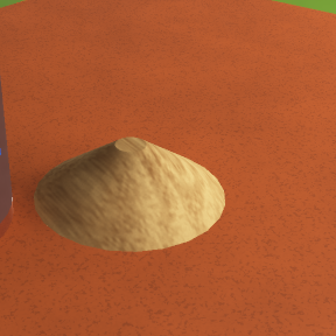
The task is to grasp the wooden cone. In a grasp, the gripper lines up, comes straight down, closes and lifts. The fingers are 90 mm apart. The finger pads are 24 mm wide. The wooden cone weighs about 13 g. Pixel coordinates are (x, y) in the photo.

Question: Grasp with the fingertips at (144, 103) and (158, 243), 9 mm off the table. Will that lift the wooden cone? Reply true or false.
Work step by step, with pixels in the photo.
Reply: Way in: clear.
The fingers overlap it by 9 mm from their tips.
They meet a corner or a slope.
That's too steep for friction to hold.
Answer: false
